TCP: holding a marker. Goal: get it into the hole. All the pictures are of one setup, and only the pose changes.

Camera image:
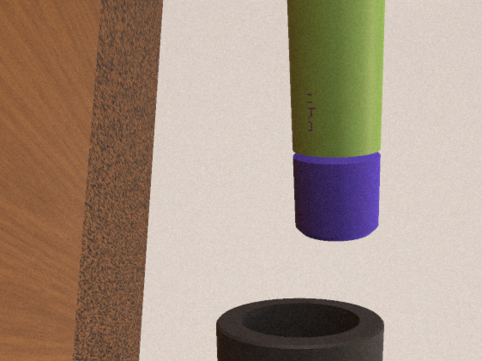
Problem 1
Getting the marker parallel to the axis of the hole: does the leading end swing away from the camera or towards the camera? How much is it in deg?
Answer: 10° towards

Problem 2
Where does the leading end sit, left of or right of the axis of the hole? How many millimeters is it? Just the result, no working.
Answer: 5.9 mm right

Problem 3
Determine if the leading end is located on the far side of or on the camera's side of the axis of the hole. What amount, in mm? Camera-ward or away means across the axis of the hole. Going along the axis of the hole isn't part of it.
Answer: 6.5 mm to the far side
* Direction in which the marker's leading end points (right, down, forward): [0.02, 0.90, 0.44]
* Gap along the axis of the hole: 13.8 mm

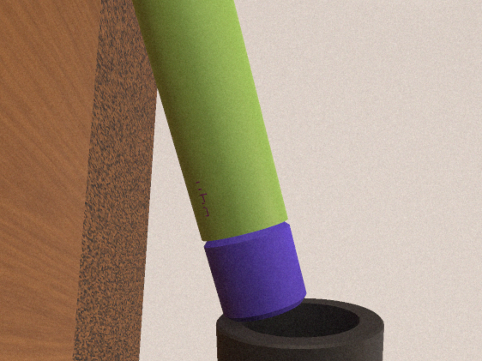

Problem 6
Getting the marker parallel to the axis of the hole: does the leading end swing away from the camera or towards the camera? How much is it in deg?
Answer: 1° away

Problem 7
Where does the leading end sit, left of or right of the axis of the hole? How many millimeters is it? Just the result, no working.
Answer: 5.5 mm left

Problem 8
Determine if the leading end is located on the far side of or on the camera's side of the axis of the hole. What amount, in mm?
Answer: 0.4 mm to the far side
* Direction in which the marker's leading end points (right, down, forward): [0.23, 0.94, 0.26]
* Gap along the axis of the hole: 1.6 mm

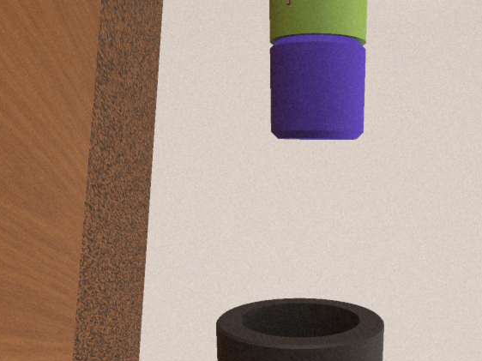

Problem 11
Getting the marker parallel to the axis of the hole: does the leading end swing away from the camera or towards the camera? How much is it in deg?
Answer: 0°

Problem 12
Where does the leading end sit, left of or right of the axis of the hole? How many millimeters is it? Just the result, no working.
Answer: 2.4 mm right

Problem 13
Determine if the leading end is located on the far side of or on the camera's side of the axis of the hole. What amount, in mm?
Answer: 0.3 mm to the far side
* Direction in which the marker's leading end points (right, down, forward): [-0.01, 0.96, 0.27]
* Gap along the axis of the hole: 28.3 mm
